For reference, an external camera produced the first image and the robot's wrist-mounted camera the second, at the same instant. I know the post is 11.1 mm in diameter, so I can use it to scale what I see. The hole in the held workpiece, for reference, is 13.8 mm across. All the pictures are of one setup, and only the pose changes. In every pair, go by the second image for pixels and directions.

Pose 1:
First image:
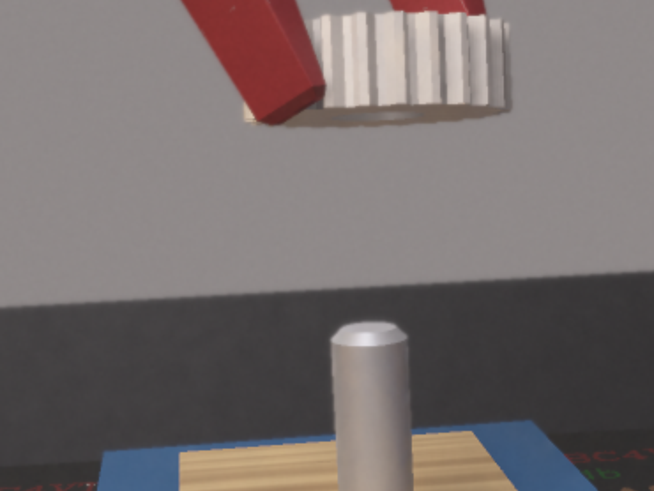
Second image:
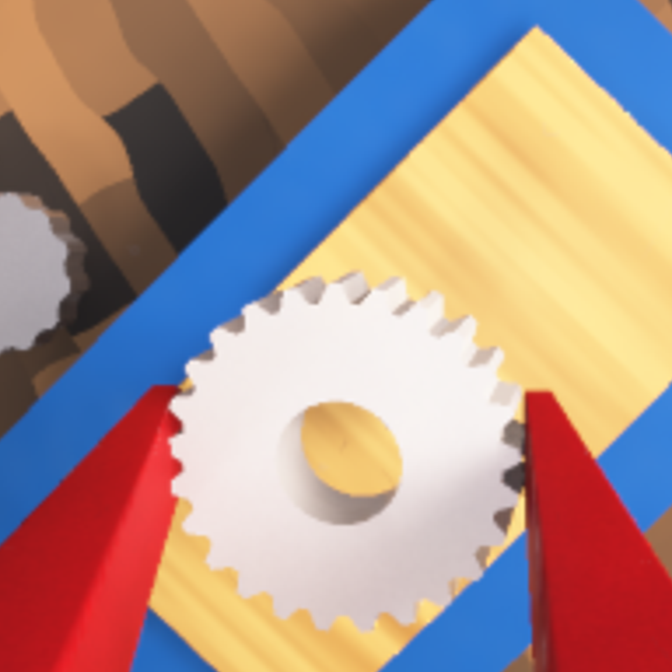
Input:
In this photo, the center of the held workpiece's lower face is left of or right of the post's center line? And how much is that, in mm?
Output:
left, 5.2 mm
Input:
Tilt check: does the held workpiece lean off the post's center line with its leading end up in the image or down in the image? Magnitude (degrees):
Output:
up, 4.6°
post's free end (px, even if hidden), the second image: (415, 400)

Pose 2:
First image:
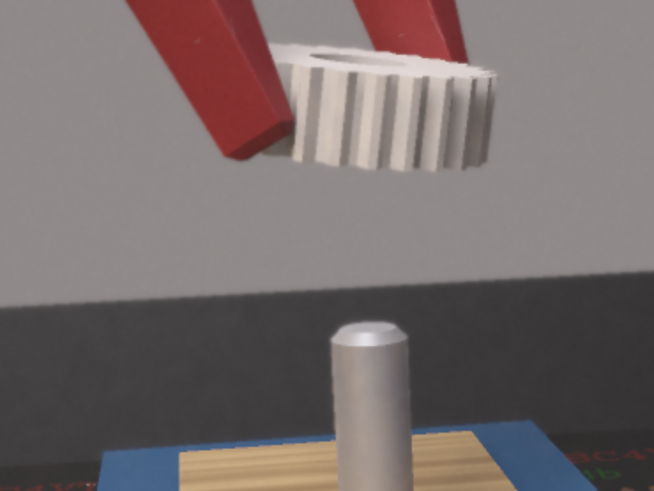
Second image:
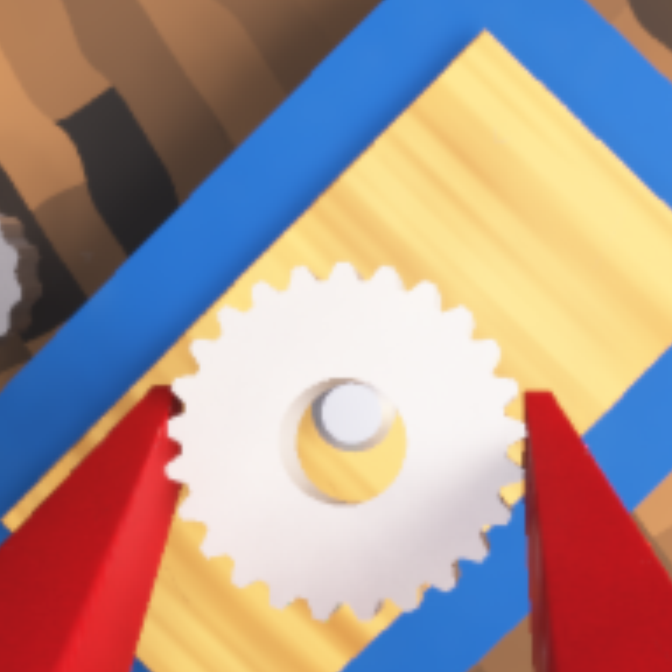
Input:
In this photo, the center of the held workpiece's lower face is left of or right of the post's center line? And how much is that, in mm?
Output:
right, 2.6 mm
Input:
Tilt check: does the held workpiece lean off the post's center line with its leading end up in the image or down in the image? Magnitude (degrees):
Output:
down, 9.0°
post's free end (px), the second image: (351, 413)

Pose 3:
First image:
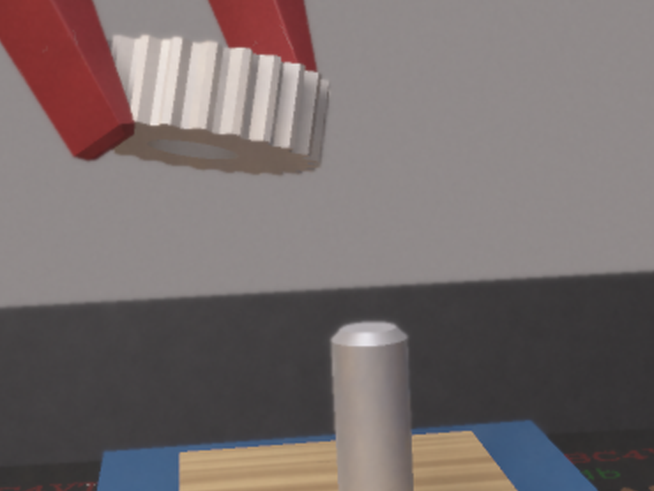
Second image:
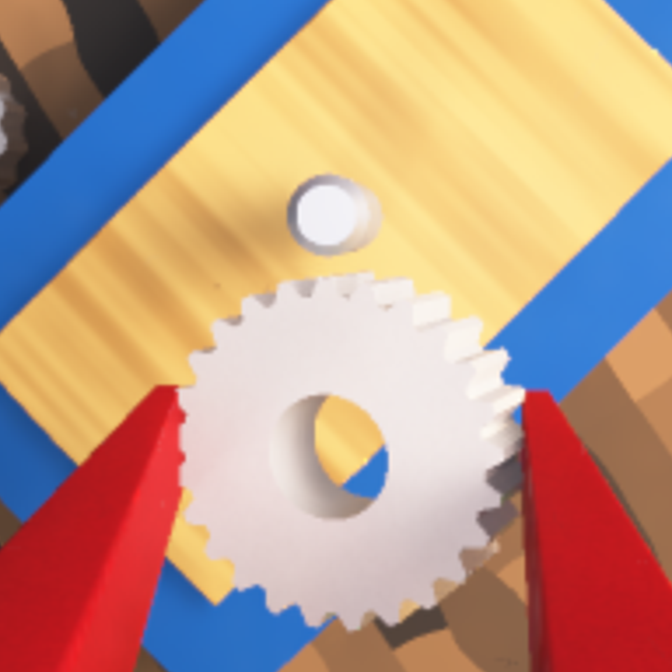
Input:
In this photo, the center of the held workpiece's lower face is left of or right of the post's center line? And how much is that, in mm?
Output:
right, 7.6 mm
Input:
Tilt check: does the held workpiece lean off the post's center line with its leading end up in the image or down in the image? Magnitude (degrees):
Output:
up, 1.2°
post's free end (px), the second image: (326, 215)

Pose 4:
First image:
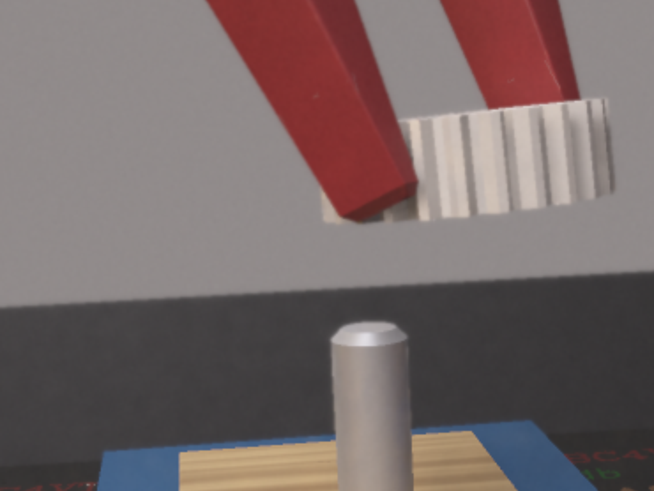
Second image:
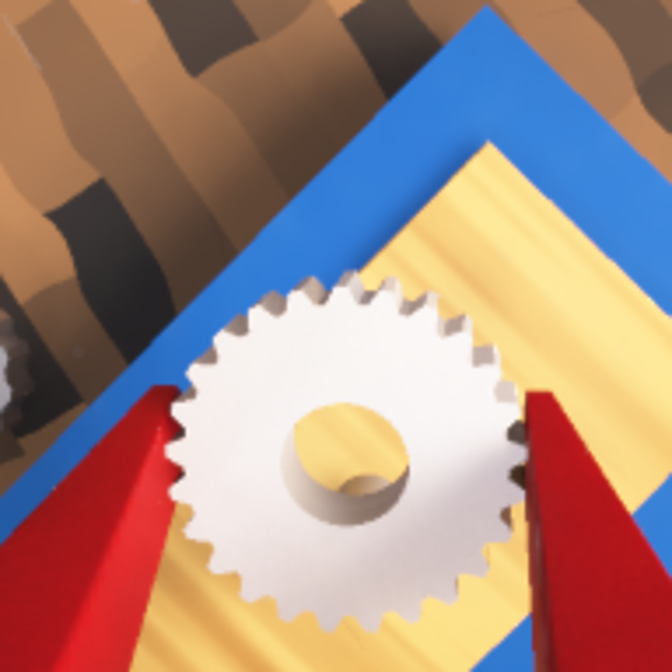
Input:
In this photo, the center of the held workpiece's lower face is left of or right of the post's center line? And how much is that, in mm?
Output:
right, 2.0 mm
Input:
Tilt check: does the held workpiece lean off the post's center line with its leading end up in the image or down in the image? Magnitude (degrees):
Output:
up, 4.6°
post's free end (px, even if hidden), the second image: (351, 560)

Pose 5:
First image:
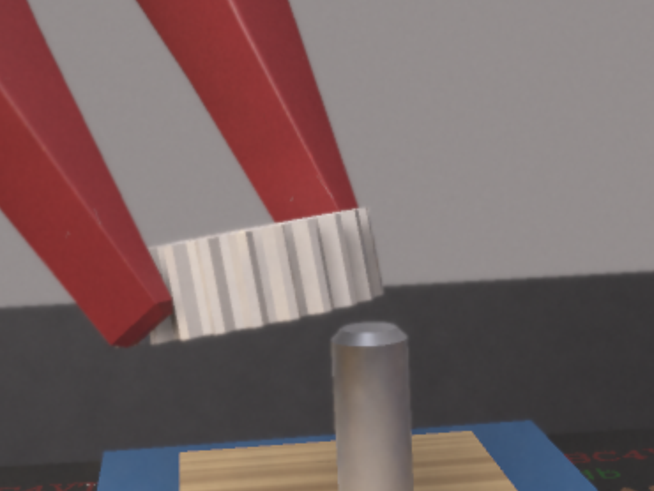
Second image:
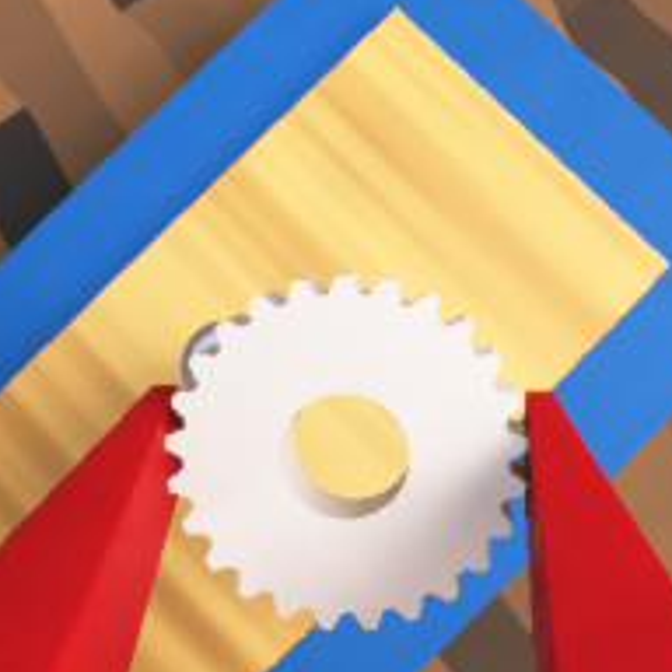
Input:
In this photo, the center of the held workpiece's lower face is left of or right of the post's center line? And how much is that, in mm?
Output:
right, 15.9 mm
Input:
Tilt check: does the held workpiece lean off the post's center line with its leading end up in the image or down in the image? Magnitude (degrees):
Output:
up, 10.1°
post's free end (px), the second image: (223, 364)
